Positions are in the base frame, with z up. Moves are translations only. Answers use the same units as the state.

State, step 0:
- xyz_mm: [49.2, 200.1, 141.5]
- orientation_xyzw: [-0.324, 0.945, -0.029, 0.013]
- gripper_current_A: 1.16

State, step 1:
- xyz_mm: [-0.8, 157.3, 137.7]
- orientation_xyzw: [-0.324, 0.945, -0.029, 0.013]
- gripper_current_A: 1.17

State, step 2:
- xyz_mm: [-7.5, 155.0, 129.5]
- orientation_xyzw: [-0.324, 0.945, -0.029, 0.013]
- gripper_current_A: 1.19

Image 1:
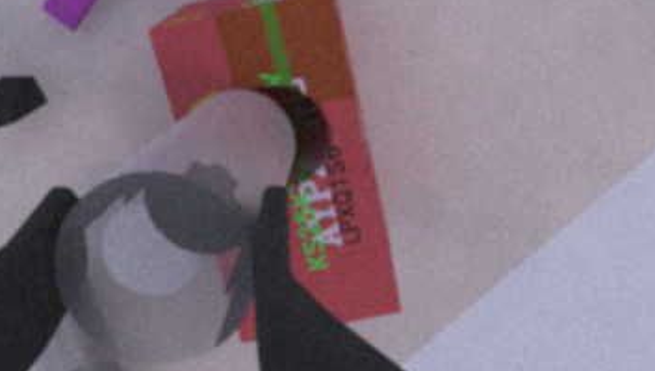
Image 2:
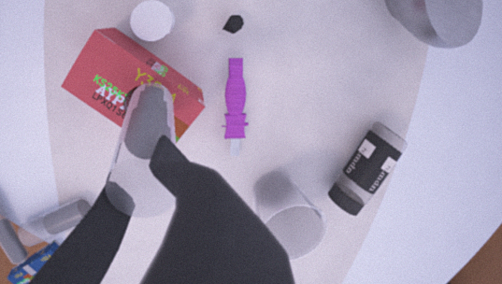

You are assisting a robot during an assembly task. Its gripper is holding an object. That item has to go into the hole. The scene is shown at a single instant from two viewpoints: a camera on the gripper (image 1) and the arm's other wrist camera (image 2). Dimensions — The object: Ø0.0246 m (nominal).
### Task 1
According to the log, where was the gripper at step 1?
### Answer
[-0.8, 157.3, 137.7]
